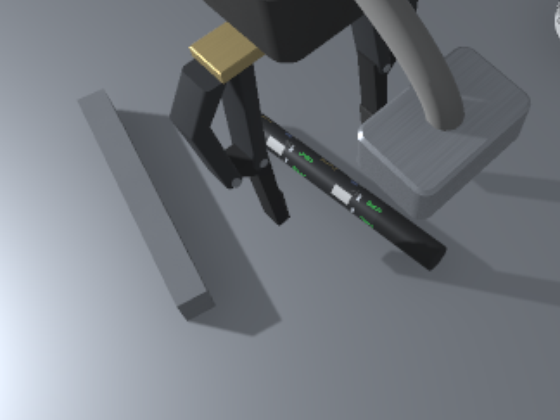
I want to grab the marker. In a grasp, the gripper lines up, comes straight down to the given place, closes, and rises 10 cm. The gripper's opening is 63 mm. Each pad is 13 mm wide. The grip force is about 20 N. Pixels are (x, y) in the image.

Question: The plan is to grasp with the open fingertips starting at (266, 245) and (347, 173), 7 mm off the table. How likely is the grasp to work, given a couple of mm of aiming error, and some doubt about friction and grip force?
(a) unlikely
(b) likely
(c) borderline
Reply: c
